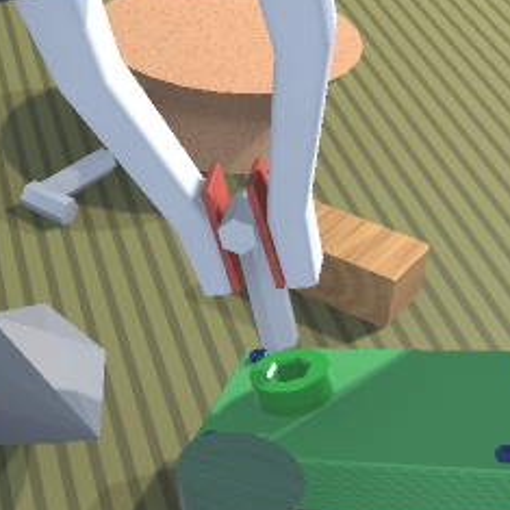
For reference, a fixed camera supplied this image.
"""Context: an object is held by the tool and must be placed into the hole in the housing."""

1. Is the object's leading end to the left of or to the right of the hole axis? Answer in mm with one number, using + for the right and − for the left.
-0.4
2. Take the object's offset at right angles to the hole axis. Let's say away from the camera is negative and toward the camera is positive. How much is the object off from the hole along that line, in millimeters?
-3.1 mm
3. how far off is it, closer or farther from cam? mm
farther, 3.1 mm
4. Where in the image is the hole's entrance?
(289, 369)
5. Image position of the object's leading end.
(281, 343)
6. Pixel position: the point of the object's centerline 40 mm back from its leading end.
(245, 203)
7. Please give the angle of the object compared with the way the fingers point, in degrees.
7°
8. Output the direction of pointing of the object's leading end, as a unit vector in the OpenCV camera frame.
[0.28, 0.90, 0.32]
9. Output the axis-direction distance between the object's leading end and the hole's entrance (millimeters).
6.1 mm
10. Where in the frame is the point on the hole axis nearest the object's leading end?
(284, 349)
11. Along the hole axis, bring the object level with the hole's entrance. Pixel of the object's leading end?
(286, 363)
